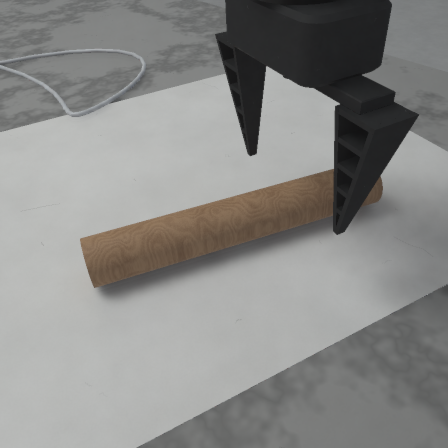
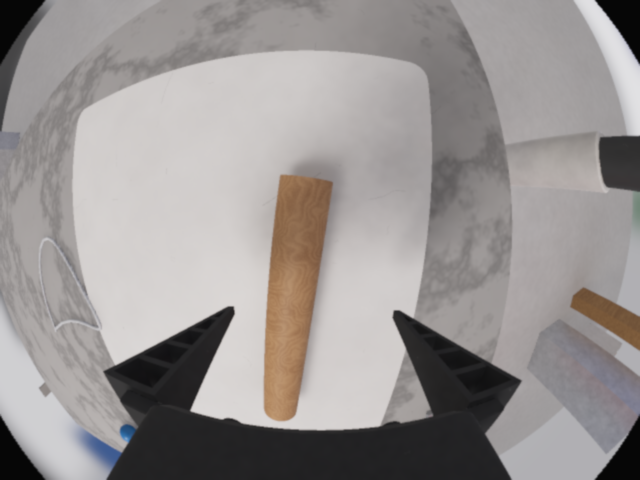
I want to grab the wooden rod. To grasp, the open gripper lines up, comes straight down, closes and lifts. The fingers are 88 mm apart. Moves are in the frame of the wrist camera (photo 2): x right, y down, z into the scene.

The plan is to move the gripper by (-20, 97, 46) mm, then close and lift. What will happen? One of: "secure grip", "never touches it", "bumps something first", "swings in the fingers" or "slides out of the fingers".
secure grip

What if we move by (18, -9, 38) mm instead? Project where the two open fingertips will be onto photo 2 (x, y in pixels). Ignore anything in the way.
(277, 282) and (400, 283)

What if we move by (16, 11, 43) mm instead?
(277, 307) and (394, 308)
